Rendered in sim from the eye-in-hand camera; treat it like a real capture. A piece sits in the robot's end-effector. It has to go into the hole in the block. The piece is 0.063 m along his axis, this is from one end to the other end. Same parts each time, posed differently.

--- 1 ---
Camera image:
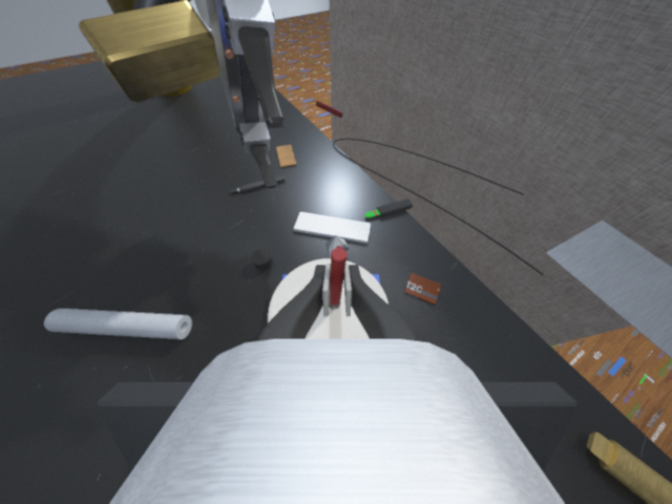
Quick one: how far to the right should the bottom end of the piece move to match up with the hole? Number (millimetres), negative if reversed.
-0.7
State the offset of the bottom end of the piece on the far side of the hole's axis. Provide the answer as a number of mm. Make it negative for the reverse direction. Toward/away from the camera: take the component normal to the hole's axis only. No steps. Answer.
1.5
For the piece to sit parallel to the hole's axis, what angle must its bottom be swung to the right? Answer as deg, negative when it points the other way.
2

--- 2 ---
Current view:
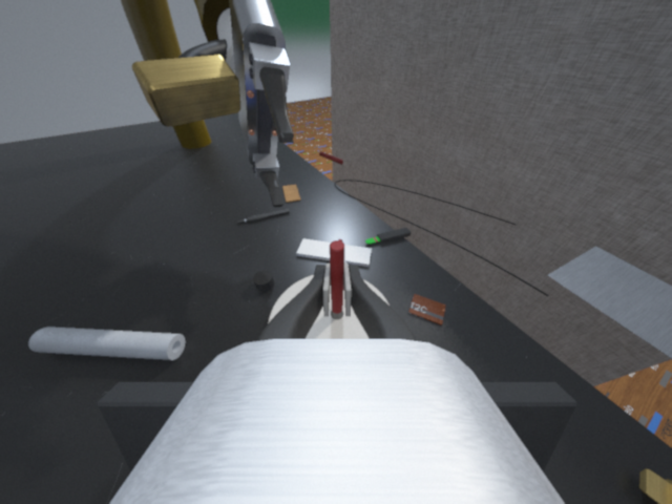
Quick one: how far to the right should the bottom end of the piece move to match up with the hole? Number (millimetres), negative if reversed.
-0.1
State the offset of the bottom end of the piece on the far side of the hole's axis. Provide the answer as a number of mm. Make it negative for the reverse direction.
2.5
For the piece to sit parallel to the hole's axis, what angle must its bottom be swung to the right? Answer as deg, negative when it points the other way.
0

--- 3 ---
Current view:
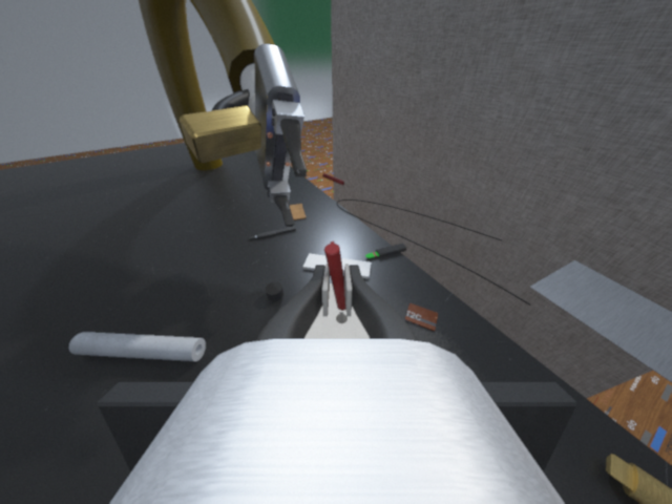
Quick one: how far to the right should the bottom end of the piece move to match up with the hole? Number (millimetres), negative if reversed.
-0.6
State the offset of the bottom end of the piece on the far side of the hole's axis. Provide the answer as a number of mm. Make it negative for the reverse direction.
-7.4
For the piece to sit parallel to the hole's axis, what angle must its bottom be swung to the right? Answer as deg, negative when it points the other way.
-6

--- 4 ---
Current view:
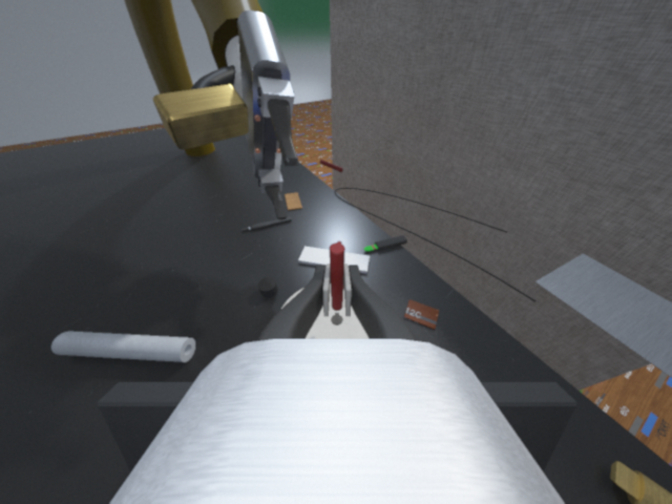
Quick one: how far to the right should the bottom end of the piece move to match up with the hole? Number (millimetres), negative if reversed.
-0.2
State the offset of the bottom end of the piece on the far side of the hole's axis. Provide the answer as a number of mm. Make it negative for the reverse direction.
0.5
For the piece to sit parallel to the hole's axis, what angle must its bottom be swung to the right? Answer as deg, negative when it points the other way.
0
